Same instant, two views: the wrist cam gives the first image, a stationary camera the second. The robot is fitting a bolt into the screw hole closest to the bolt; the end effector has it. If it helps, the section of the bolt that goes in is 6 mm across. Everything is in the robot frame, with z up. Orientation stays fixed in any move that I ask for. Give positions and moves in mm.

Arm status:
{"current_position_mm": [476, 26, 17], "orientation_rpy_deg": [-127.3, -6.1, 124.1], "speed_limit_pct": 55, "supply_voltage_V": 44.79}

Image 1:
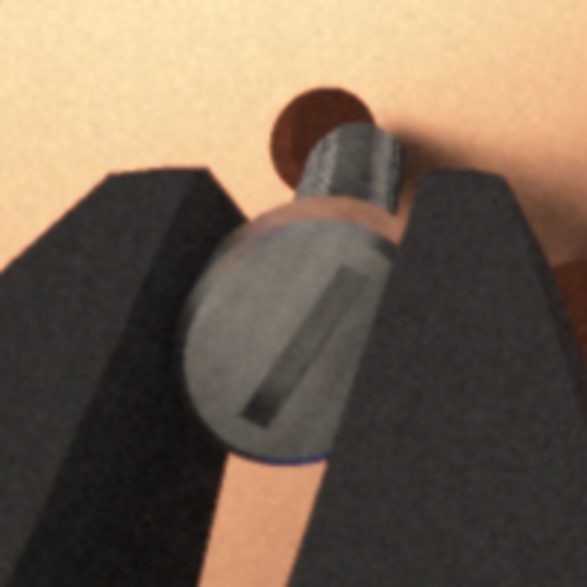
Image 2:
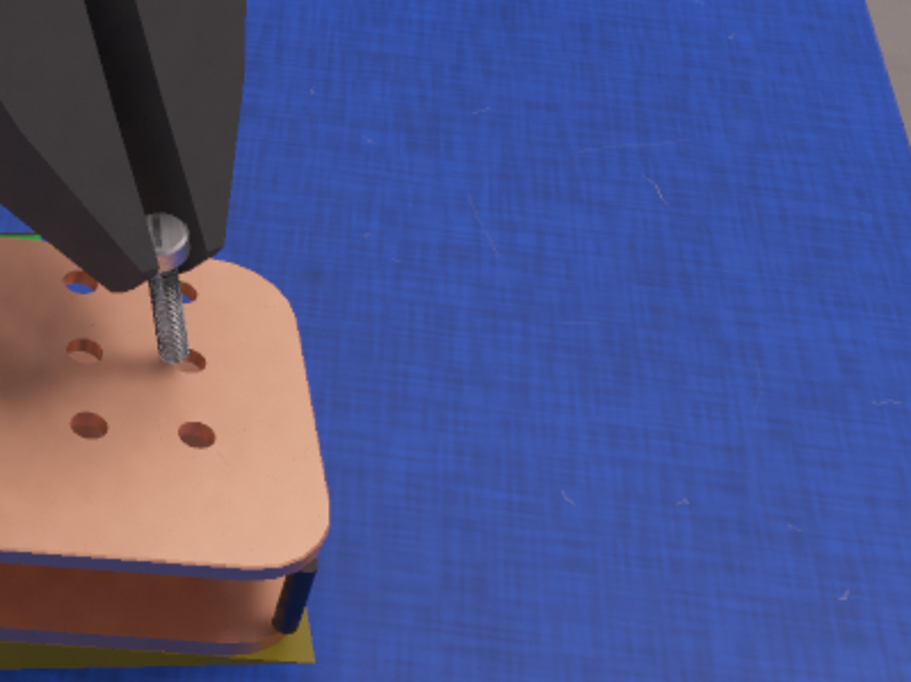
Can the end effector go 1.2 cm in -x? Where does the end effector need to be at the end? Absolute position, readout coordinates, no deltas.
[464, 26, 17]
